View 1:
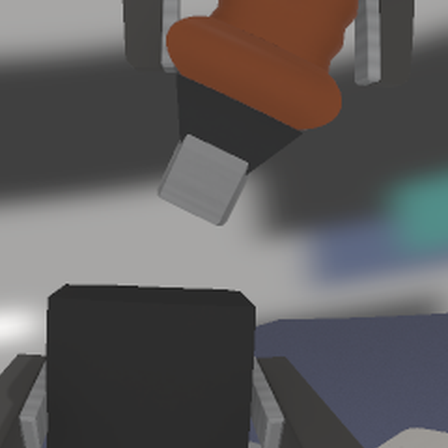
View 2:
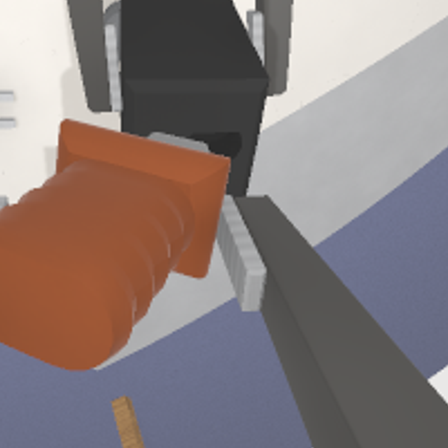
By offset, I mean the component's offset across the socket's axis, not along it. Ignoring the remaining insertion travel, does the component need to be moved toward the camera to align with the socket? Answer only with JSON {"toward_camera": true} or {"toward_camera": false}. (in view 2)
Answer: {"toward_camera": false}
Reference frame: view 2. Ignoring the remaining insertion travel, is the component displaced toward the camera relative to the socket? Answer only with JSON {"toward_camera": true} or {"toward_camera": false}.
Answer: {"toward_camera": true}
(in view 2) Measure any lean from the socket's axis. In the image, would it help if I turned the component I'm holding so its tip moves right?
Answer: No
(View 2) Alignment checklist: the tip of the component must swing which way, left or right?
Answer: left
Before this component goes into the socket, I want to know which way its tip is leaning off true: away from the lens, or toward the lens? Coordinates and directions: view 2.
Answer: Away from the lens
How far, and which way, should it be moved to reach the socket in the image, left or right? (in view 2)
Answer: 8 mm right
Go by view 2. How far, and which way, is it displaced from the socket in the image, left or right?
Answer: 8 mm left
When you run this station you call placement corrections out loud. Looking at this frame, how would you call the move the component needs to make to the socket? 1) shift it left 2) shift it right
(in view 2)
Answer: 2
